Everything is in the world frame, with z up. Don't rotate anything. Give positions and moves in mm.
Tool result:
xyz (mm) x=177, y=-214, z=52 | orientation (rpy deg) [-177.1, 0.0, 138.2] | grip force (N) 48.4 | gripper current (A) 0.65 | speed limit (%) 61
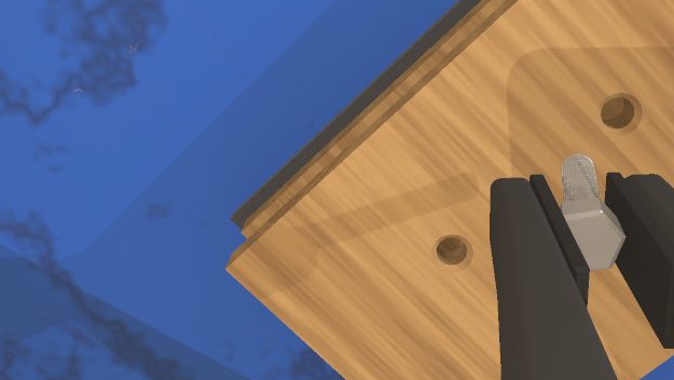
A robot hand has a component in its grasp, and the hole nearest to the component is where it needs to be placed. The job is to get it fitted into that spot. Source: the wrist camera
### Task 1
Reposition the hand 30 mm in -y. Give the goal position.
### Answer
x=177, y=-244, z=52
